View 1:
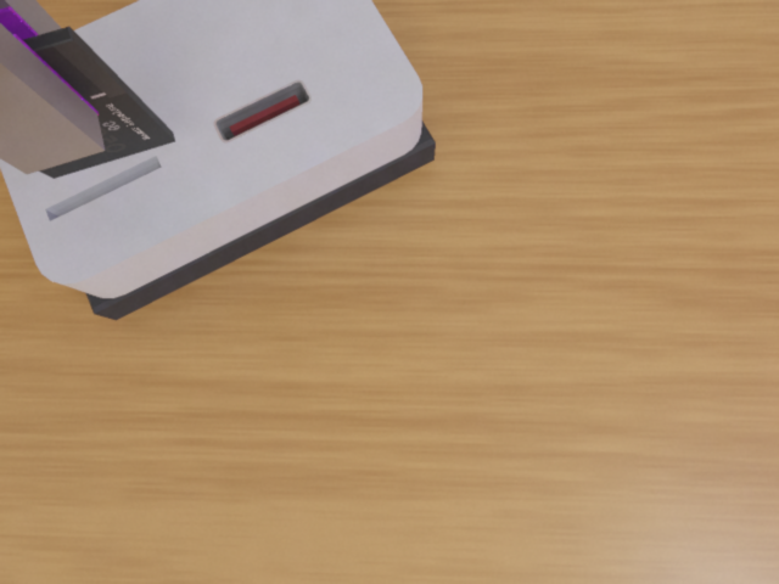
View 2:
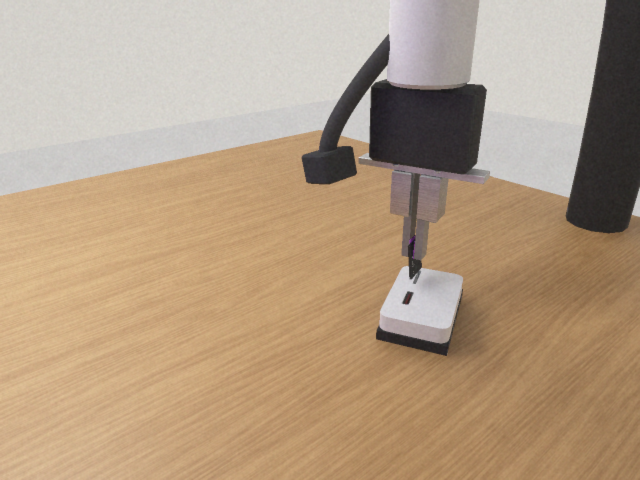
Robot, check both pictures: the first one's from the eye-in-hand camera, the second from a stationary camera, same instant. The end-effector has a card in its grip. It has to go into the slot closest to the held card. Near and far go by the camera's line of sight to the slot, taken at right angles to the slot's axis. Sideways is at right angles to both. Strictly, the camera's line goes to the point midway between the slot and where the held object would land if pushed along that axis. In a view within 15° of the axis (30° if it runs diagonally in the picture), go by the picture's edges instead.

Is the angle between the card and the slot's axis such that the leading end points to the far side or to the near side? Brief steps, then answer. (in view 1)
If it were straight, the card would be seen about 40° from end-on
It's seen about 35° from end-on
Its tail end leans 40 - 35 = 5° to the near side, so its leading end points to the far side
Answer: far side

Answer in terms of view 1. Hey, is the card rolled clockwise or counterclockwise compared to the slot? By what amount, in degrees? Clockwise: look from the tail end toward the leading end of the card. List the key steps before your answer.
Across its leading end, its midline runs from (53, 174) to (174, 137)
Matched to the slot, that would run from (56, 183) to (171, 128)
So it's rolled about 10° clockwise
Answer: clockwise, 10°

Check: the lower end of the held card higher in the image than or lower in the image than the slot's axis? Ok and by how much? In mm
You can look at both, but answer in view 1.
higher, 6.3 mm
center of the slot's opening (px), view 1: (103, 188)
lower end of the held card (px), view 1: (114, 155)
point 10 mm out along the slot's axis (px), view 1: (71, 165)
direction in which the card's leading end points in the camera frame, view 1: [-0.01, 0.12, 0.99]
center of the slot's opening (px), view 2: (417, 277)
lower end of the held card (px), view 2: (415, 273)
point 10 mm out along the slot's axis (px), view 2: (417, 267)
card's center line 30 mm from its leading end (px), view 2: (414, 242)
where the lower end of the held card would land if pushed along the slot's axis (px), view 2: (415, 280)
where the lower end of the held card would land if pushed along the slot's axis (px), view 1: (135, 173)
